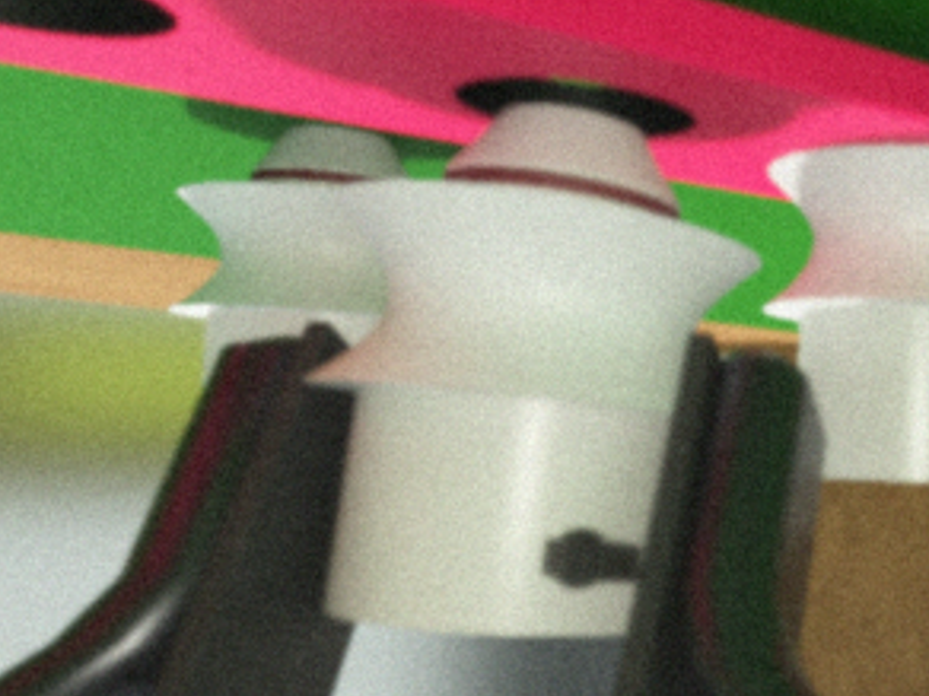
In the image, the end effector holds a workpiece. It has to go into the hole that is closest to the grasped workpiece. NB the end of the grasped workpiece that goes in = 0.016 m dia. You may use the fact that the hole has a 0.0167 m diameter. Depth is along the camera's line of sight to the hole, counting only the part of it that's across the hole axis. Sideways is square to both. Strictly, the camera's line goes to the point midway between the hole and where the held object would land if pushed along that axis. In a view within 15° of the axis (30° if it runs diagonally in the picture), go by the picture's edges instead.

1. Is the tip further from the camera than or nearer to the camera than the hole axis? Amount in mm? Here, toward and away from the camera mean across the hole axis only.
0.1 mm nearer
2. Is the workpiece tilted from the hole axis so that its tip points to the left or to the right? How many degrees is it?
5 degrees right
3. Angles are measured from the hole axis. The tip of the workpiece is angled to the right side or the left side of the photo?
It is angled to the right side.
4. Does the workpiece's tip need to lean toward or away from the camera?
It needs to lean toward the camera.
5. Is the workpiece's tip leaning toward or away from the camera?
It's leaning away from the camera.
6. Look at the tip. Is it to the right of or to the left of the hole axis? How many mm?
0.2 mm left
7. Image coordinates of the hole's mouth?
[579, 110]
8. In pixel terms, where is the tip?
[575, 127]
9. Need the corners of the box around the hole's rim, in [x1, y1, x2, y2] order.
[453, 76, 696, 138]
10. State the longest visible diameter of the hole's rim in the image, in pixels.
245
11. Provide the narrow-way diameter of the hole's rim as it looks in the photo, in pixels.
54
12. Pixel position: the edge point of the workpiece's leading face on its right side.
[645, 140]
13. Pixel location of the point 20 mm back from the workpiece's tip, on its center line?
[537, 397]
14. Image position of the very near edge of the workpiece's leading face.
[576, 109]
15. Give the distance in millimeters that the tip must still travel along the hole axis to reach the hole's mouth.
1.3 mm
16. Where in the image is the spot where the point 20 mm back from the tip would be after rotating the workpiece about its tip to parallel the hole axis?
[562, 399]
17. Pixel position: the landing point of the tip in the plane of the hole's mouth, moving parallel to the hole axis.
[576, 109]
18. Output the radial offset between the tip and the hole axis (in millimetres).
0.2
